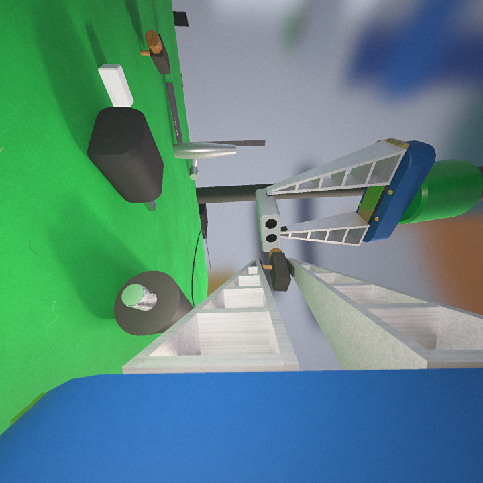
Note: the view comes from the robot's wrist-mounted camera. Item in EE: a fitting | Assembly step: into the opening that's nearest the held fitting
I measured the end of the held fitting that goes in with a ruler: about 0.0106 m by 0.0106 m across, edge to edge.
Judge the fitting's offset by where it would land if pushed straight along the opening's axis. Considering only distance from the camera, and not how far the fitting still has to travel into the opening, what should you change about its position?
Move it farther from the camera

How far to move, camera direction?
4.6 mm away from the camera.

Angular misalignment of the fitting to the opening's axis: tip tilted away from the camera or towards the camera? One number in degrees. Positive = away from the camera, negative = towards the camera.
3
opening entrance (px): (271, 238)
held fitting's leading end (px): (275, 252)
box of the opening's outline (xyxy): [266, 234, 277, 242]
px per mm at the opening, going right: 1.0
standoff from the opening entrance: 23.5 mm
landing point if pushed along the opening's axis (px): (271, 234)
